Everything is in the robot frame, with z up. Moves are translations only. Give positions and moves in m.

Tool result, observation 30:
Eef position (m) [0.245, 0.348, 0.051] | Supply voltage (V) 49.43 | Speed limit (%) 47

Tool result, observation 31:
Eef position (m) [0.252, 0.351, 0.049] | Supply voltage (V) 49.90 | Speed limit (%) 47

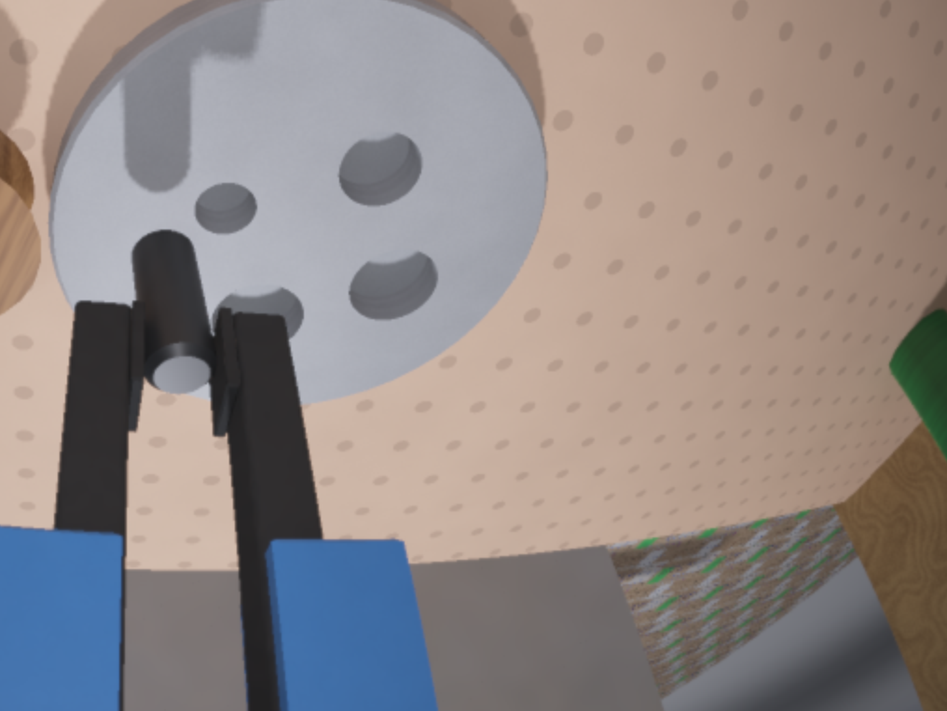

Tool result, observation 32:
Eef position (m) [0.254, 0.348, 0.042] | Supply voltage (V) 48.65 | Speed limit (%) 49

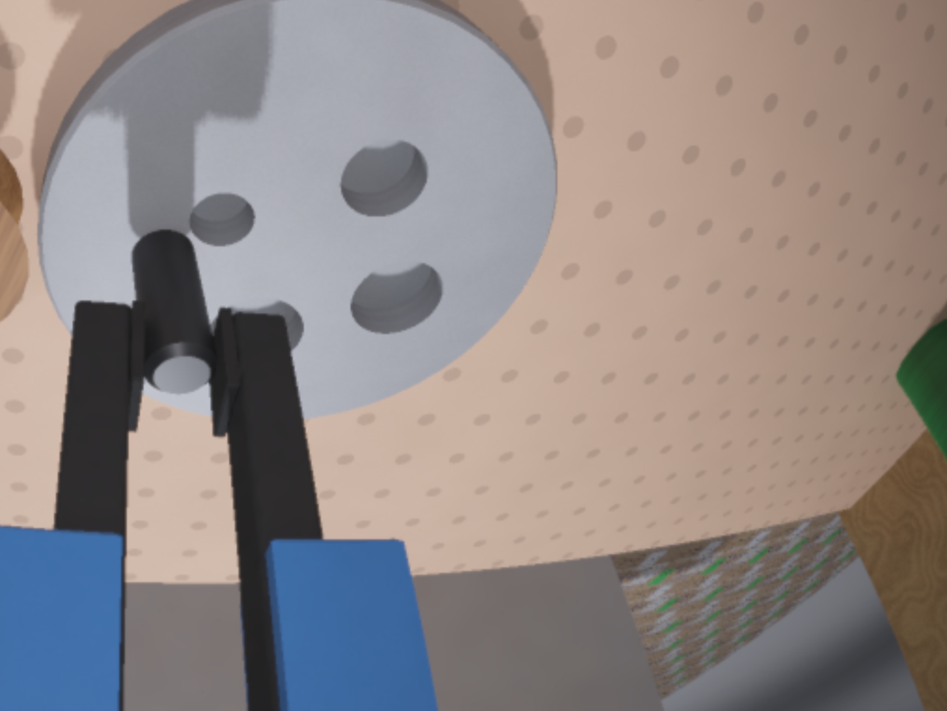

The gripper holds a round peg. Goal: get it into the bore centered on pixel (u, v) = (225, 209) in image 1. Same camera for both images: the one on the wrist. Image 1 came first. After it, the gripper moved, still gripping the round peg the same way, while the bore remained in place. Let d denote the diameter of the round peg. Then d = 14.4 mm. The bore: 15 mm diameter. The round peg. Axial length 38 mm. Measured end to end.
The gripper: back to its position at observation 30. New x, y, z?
[0.245, 0.348, 0.051]

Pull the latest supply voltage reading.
48.65 V

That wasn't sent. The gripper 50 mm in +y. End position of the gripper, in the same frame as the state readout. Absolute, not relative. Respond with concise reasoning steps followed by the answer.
Now at [0.254, 0.348, 0.042]
Move by [0.000, 0.050, 0.000]
x: 0.254 + 0.000 = 0.254
y: 0.348 + 0.050 = 0.398
z: 0.042 + 0.000 = 0.042
=> [0.254, 0.398, 0.042]
